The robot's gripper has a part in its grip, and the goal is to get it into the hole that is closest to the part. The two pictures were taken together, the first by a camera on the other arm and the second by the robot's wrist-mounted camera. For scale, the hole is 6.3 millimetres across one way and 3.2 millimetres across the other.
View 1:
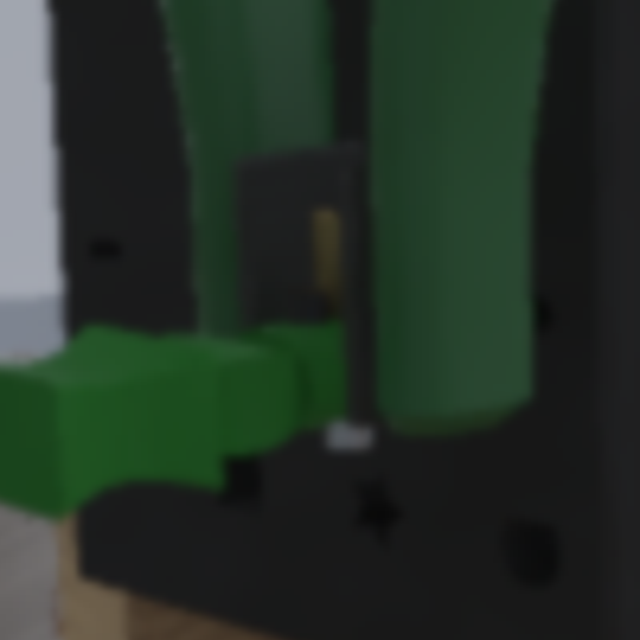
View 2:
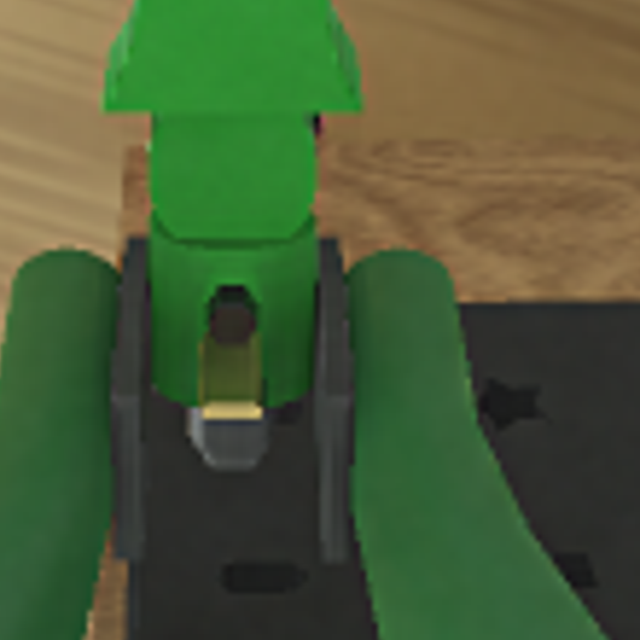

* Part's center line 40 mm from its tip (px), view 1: [29, 429]
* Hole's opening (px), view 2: [260, 577]

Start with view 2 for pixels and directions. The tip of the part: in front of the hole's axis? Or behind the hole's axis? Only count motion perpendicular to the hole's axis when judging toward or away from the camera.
Behind

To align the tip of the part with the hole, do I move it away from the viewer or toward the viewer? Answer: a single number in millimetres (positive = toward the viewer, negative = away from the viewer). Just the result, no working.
+1.3
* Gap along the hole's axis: 8.9 mm
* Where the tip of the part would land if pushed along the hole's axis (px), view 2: [234, 565]
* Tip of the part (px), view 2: [232, 460]
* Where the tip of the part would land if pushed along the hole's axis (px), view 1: [541, 331]

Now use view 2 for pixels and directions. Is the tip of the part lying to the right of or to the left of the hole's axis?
Left

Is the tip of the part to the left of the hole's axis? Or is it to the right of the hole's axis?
Left
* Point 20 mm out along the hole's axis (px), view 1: [334, 346]
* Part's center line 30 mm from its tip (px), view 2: [232, 69]

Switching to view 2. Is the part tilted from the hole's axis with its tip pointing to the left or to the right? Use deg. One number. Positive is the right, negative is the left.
-1
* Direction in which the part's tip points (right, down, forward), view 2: [0.00, 0.95, 0.32]
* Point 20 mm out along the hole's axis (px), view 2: [257, 332]
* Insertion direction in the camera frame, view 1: [0.75, -0.25, 0.62]
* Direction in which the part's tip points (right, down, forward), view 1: [0.76, -0.26, 0.60]
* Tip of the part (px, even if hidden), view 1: [459, 345]

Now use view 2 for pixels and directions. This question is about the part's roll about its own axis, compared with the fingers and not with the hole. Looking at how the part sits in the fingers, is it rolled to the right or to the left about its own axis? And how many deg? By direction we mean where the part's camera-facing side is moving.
0 deg
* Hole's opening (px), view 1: [526, 313]
